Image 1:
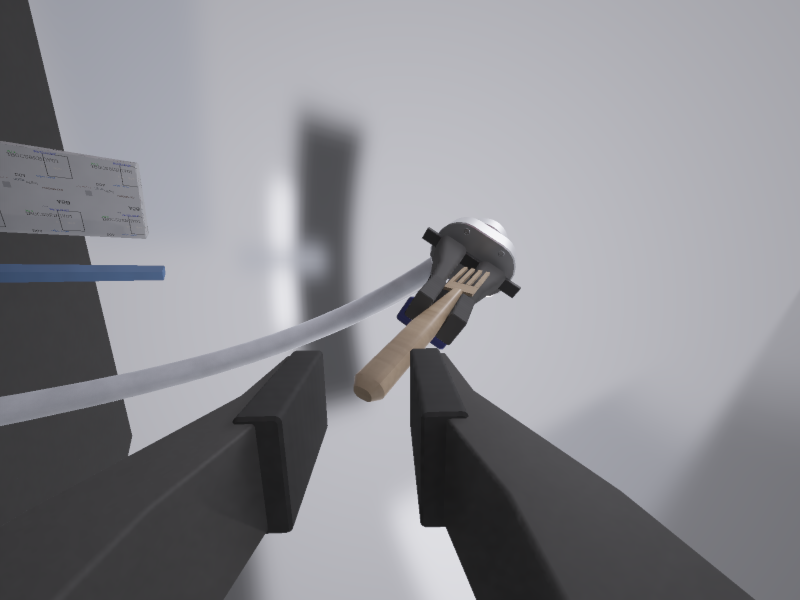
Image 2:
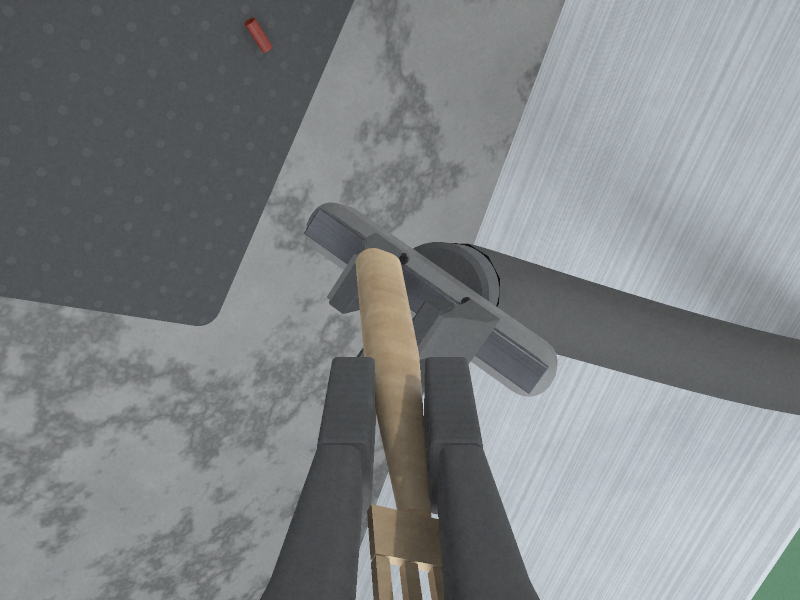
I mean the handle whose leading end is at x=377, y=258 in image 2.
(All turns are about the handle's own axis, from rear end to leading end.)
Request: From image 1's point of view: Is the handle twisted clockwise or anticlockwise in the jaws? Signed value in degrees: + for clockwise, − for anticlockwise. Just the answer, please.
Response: -26
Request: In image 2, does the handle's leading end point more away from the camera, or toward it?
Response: Away
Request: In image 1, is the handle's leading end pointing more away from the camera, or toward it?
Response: Toward
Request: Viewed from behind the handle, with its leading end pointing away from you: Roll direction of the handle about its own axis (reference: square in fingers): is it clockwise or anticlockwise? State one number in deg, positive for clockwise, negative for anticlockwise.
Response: 26
